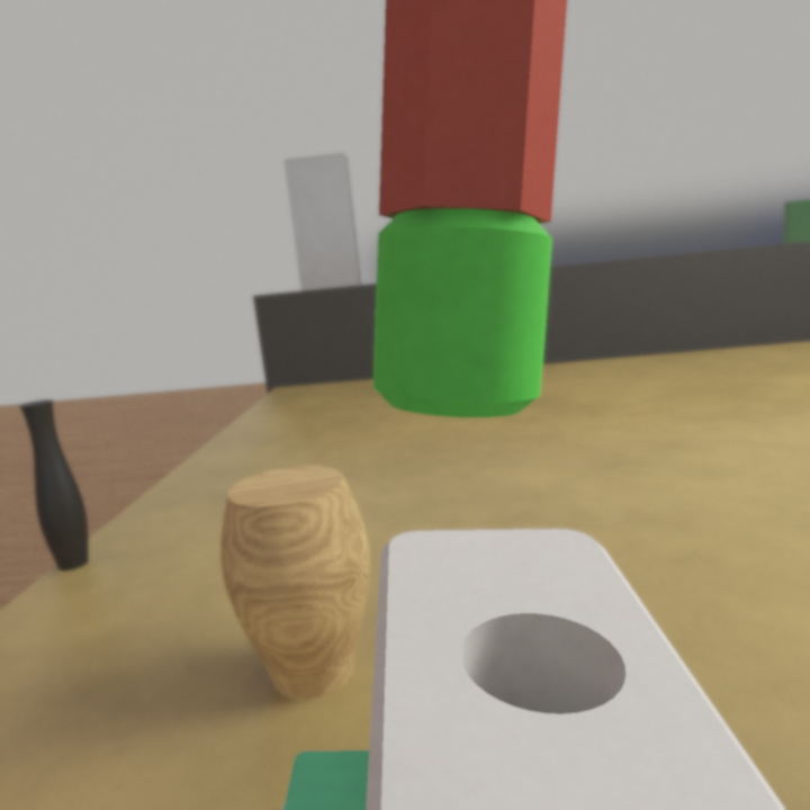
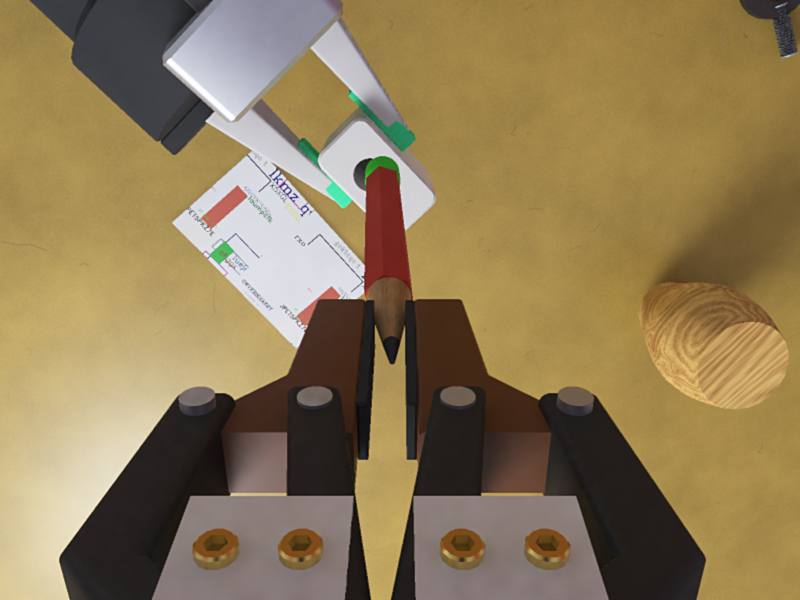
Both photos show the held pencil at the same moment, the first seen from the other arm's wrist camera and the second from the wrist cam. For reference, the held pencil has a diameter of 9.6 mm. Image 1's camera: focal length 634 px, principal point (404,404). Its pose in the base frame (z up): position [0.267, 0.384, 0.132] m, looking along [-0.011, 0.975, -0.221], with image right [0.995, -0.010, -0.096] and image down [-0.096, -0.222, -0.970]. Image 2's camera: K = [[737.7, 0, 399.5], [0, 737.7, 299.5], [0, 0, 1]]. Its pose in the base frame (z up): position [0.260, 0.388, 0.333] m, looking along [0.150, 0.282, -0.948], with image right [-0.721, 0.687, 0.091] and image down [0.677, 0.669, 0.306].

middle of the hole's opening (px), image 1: (541,657)
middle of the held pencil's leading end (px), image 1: (454,406)
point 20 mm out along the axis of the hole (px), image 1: (554,354)
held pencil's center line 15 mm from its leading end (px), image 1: (469,134)
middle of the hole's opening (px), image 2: (370,175)
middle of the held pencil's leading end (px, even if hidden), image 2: (382,171)
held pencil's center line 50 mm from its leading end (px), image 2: (385,234)
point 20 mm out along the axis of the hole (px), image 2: (369,189)
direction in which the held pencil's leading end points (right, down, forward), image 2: [-0.04, -0.44, 0.90]
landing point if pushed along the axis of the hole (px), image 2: (382,160)
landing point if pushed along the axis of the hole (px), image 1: (452,664)
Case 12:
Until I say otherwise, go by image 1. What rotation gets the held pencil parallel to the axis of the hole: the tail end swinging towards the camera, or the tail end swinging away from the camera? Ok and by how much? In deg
towards, 5°
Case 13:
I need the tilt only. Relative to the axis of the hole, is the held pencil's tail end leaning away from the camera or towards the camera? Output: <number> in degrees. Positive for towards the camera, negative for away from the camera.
-5
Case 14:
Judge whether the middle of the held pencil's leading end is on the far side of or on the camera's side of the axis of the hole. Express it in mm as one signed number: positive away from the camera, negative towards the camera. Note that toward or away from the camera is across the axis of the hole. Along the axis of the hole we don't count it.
-2
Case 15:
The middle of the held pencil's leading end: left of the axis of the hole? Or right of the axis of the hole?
left
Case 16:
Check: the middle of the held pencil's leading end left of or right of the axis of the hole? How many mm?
left, 6 mm
